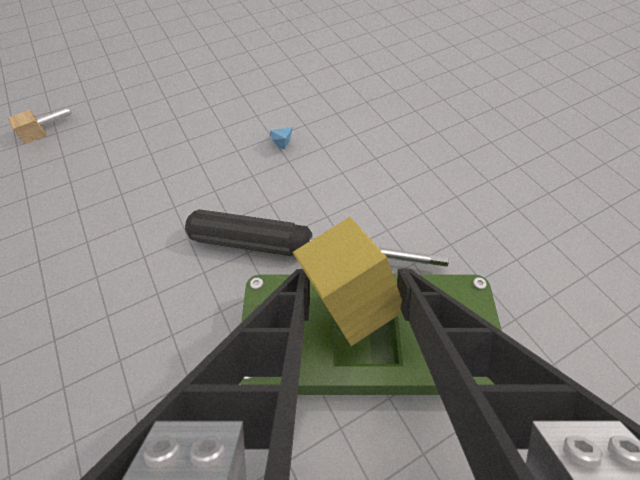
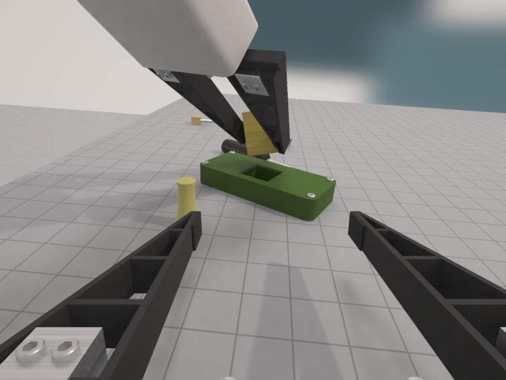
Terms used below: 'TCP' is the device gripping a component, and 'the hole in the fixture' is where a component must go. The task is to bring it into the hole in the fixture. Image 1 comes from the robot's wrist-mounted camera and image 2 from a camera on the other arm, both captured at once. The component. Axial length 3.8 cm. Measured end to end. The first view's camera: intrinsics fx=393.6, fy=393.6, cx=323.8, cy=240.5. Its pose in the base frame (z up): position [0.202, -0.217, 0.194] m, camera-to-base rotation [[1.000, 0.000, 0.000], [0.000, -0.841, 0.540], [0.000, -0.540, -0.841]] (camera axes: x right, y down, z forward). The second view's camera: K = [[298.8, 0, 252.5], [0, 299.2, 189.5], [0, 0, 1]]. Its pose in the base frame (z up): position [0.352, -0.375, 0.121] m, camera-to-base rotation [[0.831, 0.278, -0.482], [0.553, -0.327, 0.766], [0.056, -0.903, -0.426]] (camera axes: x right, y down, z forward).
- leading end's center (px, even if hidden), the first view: (362, 306)
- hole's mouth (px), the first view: (366, 332)
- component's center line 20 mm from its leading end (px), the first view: (350, 281)
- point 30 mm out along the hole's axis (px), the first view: (373, 306)
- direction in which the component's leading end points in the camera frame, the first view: [0.32, 0.62, 0.71]
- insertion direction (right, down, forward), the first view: [0.00, 0.54, 0.84]
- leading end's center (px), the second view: (264, 153)
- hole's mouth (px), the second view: (261, 172)
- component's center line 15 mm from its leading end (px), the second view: (261, 137)
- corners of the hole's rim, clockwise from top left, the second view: (240, 172), (257, 164), (281, 171), (266, 180)
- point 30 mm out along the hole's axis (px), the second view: (263, 140)
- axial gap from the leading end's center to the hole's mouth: 16 mm
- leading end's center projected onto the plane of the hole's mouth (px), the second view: (262, 169)
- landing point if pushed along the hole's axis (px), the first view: (360, 319)
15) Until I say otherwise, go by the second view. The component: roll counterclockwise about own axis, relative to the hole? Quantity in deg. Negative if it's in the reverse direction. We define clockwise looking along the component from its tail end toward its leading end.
28
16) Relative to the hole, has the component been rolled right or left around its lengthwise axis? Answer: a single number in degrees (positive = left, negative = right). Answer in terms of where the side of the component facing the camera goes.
-28
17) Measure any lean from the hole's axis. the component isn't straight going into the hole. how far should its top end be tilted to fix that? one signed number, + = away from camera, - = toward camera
-17°
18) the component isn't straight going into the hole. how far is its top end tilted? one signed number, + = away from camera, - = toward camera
+17°
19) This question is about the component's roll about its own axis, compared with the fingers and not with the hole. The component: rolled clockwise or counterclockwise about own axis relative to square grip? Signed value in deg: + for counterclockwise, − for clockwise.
27
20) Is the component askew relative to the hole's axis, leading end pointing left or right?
right
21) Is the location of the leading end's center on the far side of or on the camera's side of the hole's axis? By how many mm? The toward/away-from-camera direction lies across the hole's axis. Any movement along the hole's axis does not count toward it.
7 mm to the far side
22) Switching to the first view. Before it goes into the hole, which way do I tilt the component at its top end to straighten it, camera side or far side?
Camera side
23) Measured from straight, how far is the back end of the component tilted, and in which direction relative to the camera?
3°, away from the camera
